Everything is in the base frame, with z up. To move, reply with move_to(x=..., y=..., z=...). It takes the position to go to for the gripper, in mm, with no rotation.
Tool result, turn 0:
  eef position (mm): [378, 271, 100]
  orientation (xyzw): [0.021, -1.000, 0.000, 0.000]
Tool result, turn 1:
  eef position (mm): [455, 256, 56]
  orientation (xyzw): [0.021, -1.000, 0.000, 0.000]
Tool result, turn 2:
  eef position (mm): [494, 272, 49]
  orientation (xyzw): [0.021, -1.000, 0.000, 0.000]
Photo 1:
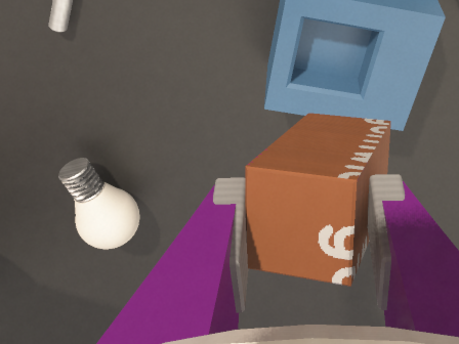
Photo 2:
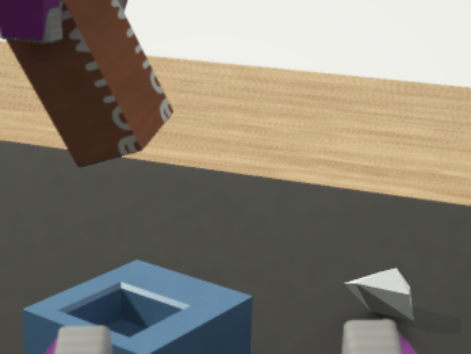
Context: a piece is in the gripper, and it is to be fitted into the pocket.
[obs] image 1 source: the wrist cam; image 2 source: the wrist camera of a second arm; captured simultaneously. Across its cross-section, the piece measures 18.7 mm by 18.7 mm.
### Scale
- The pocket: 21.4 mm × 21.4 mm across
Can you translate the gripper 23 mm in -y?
move_to(x=494, y=249, z=49)
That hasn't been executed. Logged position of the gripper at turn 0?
[378, 271, 100]
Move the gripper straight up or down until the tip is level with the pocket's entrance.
move_to(x=494, y=272, z=6)
